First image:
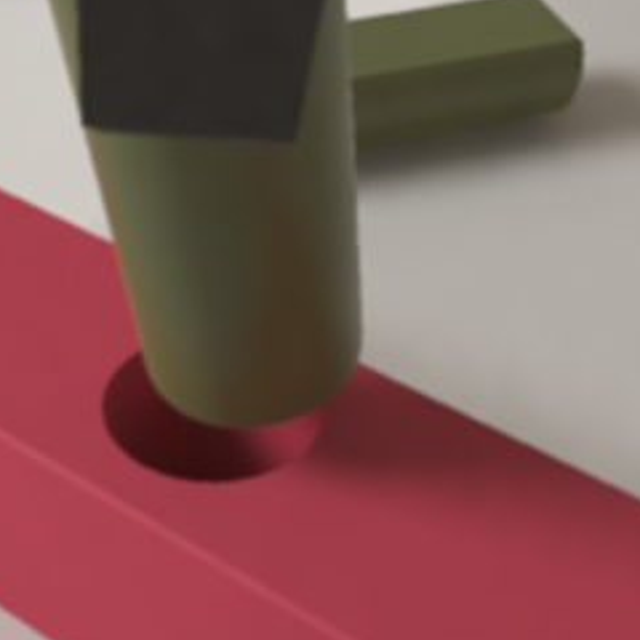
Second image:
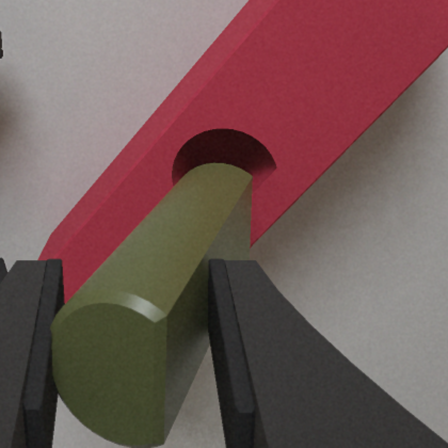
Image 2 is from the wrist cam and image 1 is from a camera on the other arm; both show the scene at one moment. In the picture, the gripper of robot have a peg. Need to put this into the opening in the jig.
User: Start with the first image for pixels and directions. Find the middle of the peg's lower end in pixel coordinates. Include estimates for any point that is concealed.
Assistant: (254, 345)
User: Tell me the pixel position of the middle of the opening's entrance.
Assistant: (213, 402)
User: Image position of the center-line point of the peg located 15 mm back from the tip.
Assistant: (237, 240)
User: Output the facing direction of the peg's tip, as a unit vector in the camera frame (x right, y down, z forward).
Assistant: [0.14, 0.54, 0.83]
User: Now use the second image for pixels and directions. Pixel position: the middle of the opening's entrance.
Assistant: (224, 177)
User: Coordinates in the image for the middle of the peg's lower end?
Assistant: (222, 211)
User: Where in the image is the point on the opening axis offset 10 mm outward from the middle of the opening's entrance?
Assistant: (223, 198)
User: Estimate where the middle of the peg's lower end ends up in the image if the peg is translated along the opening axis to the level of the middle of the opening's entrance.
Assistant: (223, 194)
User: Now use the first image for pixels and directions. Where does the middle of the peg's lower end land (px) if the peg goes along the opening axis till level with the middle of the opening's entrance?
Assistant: (252, 403)
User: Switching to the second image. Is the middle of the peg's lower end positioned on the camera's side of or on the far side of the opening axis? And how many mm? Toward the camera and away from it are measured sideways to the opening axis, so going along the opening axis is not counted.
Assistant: 4 mm to the far side
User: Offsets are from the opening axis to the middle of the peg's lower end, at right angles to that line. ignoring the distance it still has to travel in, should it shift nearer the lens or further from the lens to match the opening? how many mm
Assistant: nearer the lens, 4 mm
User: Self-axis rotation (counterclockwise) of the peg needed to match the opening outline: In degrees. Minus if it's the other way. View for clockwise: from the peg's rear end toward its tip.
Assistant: -38
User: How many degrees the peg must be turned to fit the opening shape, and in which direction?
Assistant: 38° clockwise
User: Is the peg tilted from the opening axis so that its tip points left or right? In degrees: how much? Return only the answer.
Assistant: 11° right
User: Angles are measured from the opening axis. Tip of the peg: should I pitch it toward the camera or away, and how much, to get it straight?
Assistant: Toward, 7°
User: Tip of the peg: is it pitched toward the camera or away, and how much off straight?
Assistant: Away, 7°
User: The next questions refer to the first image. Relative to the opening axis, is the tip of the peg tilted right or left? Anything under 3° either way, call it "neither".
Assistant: Right
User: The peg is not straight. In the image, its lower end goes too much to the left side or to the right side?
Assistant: right
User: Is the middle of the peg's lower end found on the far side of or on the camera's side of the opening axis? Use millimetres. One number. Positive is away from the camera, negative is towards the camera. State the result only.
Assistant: 0
